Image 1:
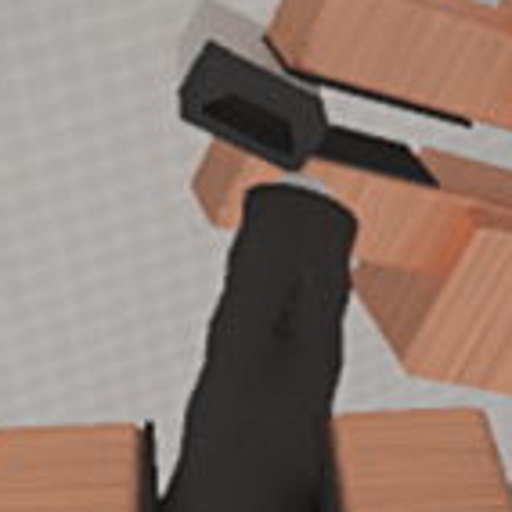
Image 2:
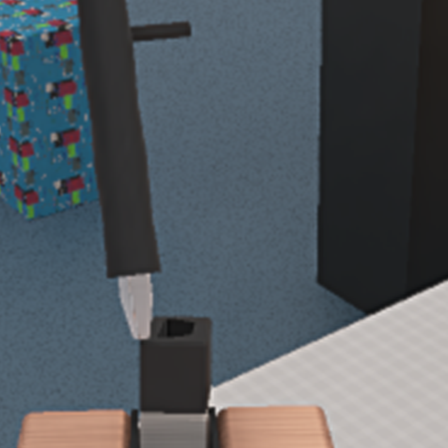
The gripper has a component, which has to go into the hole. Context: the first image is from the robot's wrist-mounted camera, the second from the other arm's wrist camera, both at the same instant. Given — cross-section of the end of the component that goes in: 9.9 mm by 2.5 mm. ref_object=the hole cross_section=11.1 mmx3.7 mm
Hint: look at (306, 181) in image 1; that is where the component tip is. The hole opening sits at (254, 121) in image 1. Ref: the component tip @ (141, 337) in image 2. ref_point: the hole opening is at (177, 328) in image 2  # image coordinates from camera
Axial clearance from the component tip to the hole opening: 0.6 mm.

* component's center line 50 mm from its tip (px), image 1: (247, 491)
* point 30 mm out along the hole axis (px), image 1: (273, 254)
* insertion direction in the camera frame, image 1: [-0.03, -0.31, 0.95]
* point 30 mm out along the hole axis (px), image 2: (176, 62)
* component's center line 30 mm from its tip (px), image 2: (108, 60)
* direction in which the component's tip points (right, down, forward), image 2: [0.12, 0.98, -0.15]
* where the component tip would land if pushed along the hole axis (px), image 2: (141, 343)
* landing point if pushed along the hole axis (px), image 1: (306, 179)

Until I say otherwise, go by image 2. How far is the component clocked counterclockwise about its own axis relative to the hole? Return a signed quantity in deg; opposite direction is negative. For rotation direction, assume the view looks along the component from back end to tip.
14

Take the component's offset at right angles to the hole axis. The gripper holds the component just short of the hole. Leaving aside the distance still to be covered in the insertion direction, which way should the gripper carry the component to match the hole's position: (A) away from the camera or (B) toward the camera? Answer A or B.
A

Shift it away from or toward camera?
Away

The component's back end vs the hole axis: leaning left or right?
left

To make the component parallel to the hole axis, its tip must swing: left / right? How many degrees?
left, 7°

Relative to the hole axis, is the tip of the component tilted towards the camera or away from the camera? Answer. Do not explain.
towards
